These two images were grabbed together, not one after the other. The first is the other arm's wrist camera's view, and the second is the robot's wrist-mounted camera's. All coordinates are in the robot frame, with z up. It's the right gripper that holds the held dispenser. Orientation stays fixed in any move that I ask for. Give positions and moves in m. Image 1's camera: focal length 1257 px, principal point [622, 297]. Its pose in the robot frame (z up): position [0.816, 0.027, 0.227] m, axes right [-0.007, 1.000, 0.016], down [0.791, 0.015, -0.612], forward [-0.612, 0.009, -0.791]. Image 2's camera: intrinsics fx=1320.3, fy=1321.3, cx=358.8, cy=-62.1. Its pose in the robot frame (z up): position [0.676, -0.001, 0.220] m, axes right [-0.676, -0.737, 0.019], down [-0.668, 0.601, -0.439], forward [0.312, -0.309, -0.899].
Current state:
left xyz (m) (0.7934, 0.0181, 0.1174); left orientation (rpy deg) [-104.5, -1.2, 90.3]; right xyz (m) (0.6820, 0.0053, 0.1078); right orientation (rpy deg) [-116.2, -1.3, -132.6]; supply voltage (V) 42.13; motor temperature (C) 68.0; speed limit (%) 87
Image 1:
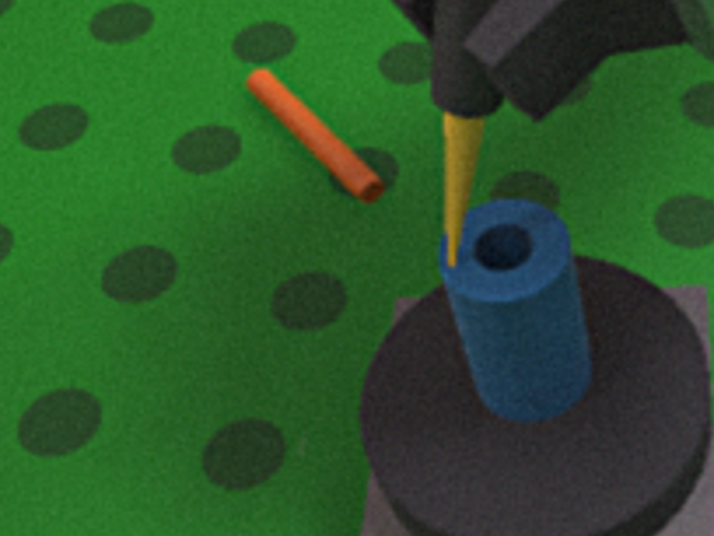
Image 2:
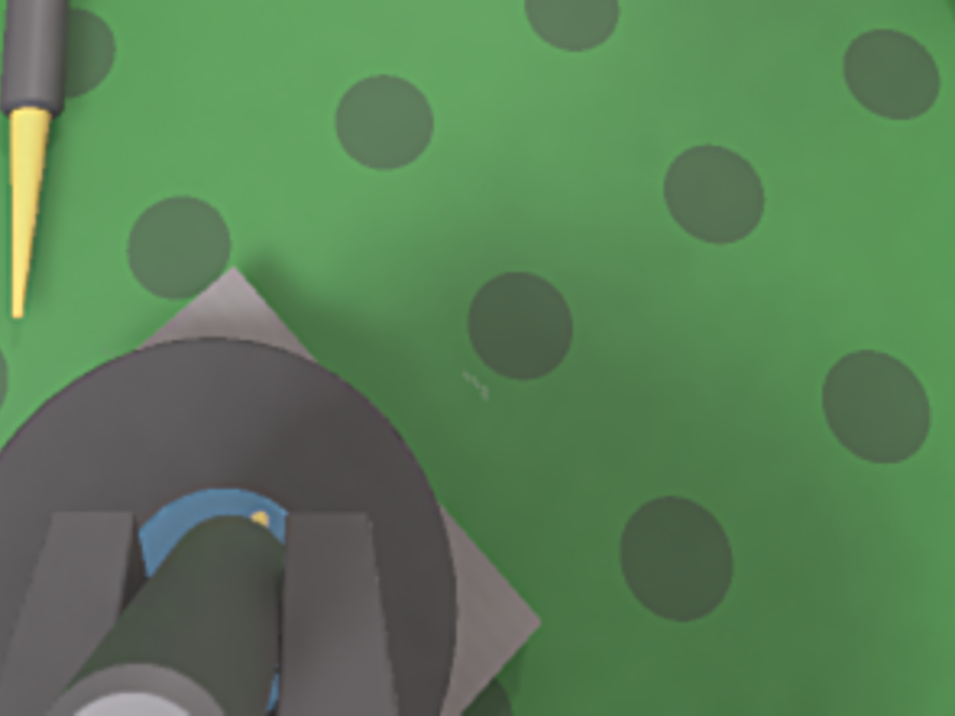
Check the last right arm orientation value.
[-116.2, -1.3, -132.6]
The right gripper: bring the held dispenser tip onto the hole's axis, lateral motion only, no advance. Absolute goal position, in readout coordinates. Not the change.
(0.6787, 0.0137, 0.1086)
